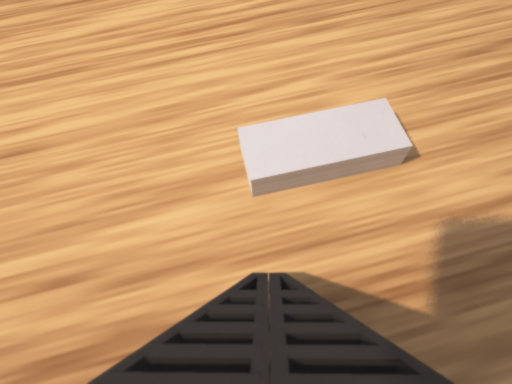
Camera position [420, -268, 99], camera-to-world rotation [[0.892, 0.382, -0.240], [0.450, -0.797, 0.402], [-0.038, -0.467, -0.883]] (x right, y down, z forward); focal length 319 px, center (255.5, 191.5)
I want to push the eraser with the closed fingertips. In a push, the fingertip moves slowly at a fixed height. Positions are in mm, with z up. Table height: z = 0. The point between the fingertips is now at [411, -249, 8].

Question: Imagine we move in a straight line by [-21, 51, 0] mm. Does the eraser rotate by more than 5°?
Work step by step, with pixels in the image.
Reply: The push goes from [268, 278] to [275, 126].
In the image, it goes mostly up.
The center of mass is at [320, 146].
The push's line passes left of the center of mass.
Pushing up, left of the center of mass, turns it clockwise.
Answer: Yes.

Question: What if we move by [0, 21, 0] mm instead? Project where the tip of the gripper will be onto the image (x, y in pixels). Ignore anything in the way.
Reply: [297, 218]
